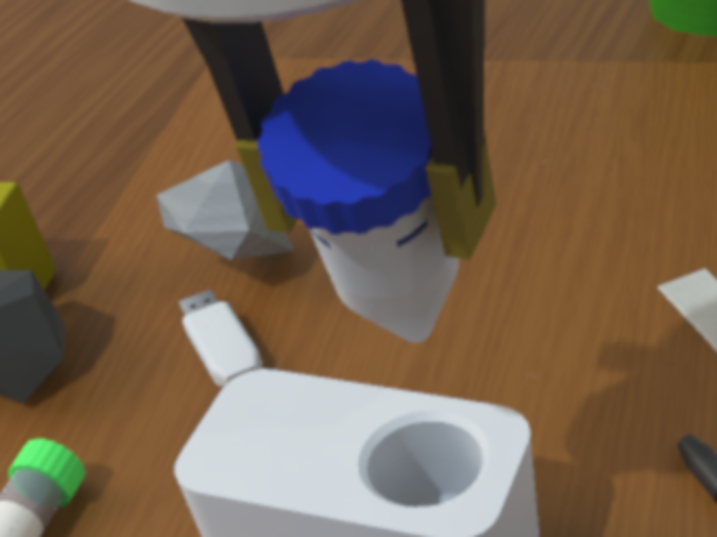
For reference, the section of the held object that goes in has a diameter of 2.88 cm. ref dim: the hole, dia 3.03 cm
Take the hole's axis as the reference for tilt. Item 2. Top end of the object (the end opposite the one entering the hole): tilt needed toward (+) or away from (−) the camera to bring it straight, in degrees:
-15°

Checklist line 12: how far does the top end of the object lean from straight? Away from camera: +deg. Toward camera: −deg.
-15°

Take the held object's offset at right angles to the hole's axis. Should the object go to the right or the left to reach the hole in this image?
The left

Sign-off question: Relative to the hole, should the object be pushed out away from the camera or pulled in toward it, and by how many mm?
In toward the camera, 15 mm

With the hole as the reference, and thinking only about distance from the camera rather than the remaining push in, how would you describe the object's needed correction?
Closer to the camera

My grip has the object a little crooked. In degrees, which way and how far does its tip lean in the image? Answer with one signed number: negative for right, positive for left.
-5°

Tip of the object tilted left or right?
Right

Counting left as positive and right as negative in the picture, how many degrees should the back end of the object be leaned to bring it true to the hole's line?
-5°
